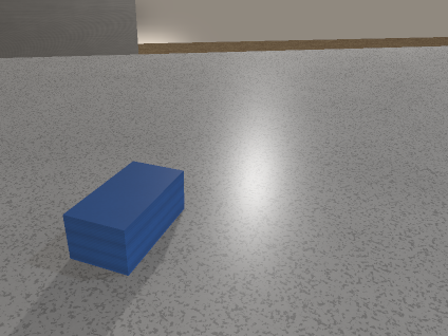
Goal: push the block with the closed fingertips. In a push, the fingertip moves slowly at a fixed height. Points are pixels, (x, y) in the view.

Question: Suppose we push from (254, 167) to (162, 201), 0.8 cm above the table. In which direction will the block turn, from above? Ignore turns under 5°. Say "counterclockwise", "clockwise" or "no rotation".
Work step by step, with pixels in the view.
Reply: In the view, it goes mostly left.
The center of mass is at (131, 211).
The push's line passes through the center of mass.
Pushing left, through the center of mass, slides it with almost no turn.
Answer: no rotation
